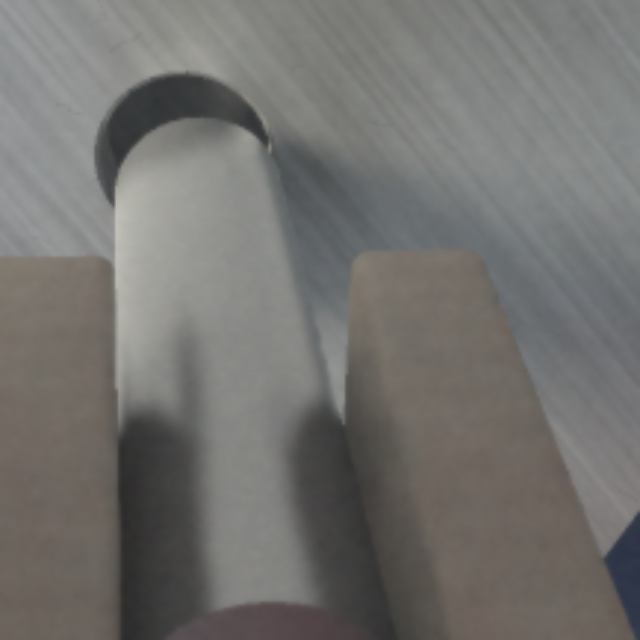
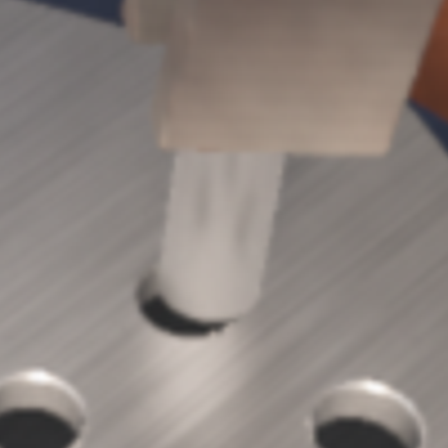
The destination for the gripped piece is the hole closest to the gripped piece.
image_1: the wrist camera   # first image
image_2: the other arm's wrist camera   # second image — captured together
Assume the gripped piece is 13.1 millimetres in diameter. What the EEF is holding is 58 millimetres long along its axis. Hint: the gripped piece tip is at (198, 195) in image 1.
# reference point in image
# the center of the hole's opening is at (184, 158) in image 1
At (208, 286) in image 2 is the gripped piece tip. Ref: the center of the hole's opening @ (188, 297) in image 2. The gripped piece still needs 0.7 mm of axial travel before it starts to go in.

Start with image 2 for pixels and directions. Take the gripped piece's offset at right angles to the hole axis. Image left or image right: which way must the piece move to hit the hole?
Image left
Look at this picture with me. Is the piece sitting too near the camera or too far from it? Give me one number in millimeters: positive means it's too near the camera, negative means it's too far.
-1.9 mm
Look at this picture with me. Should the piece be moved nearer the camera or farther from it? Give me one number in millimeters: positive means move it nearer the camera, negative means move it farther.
+1.9 mm
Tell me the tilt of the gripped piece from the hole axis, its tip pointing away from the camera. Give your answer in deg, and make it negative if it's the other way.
-5
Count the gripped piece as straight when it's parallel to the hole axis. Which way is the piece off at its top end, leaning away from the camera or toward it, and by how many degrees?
Away from the camera, 5°
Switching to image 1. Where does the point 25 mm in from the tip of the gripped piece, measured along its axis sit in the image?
(219, 355)
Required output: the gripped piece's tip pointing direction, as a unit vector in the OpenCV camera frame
[-0.02, -0.30, 0.95]
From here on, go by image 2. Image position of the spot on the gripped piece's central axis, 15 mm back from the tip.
(222, 202)
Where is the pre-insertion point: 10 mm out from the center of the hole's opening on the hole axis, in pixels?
(195, 247)
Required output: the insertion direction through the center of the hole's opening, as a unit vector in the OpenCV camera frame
[0.07, 0.65, 0.75]
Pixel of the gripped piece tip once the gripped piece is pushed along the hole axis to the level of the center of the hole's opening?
(207, 289)
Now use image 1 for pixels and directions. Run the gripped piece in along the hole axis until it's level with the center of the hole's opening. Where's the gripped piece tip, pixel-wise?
(198, 191)
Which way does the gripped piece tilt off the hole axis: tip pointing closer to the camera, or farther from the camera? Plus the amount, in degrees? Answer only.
1 deg closer
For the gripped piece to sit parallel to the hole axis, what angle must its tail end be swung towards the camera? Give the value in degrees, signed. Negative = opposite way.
+1
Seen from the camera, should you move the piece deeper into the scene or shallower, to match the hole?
Shallower
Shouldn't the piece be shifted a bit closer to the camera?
Yes
